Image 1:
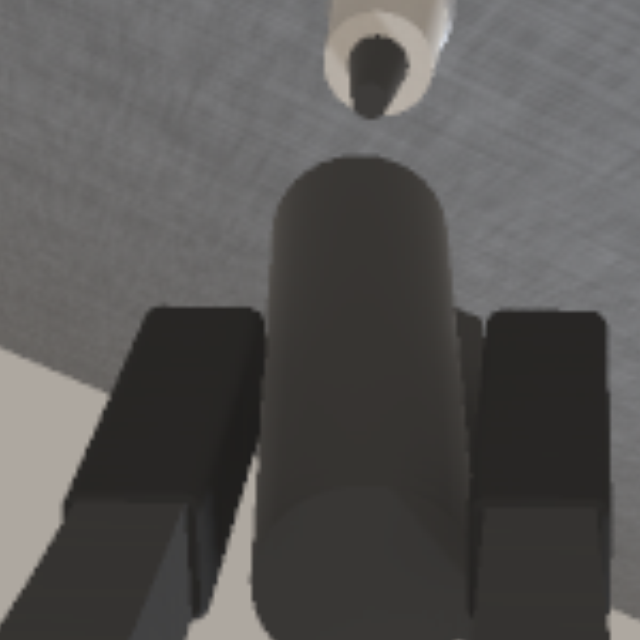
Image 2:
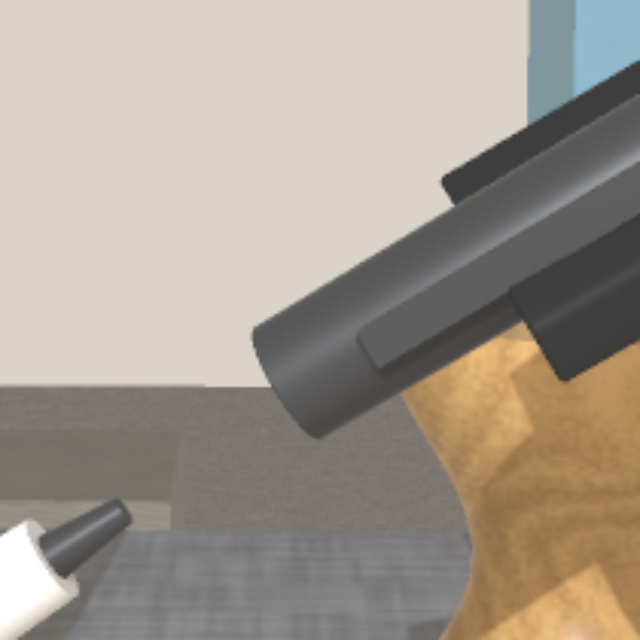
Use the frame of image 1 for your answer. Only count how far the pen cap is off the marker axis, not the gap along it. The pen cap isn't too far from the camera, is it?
Yes, it is.

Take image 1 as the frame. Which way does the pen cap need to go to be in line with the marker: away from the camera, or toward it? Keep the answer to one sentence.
It needs to go toward the camera.

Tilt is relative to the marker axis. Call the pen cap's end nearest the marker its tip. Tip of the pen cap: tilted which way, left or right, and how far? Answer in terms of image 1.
5° to the left

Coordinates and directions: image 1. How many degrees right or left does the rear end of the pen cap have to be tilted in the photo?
5° left.

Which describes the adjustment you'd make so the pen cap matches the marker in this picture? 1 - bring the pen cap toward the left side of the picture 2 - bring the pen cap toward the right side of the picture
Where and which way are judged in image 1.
1

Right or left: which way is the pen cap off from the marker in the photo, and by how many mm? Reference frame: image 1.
Right, 1.5 mm
